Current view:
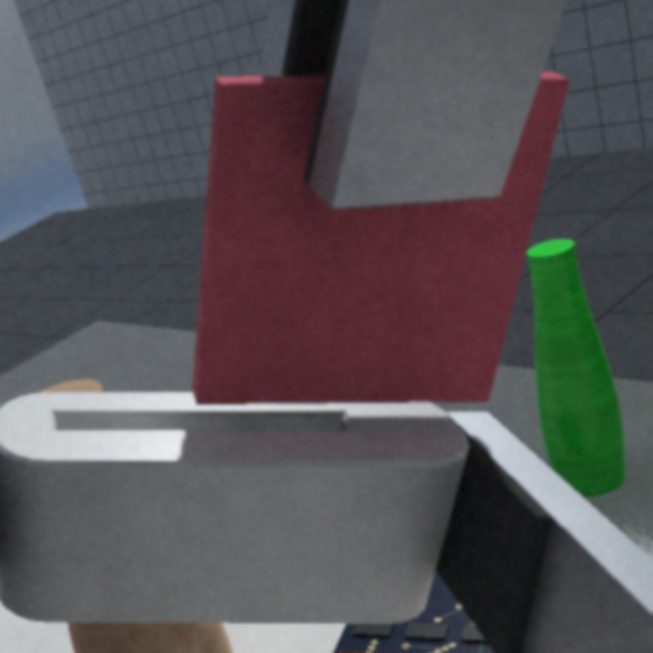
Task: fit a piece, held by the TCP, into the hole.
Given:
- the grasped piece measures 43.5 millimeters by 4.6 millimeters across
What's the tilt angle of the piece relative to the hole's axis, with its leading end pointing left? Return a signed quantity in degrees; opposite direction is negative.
-1.0
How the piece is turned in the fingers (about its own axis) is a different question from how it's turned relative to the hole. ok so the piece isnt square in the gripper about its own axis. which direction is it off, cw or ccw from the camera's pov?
cw
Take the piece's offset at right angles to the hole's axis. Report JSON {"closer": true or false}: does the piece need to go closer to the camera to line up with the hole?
{"closer": true}
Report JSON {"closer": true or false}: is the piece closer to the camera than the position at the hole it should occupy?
{"closer": false}
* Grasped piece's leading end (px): (338, 397)
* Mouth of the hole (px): (201, 420)
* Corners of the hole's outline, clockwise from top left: (55, 412), (343, 412), (351, 429), (55, 428)
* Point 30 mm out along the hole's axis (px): (220, 226)
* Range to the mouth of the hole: 15.1 cm
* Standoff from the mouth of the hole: 2.7 mm
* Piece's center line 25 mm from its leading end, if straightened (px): (367, 237)
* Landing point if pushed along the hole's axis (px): (335, 412)
